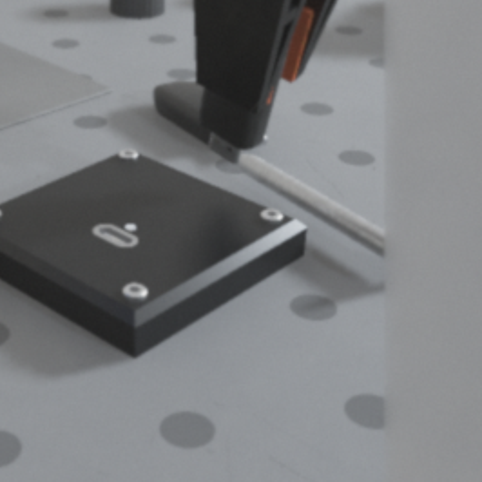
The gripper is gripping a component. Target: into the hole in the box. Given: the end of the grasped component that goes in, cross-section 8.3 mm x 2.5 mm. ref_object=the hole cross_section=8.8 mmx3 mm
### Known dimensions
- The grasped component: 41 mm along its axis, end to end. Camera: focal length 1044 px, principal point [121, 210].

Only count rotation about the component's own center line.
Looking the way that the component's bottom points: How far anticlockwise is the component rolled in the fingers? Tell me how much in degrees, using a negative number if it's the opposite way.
-7
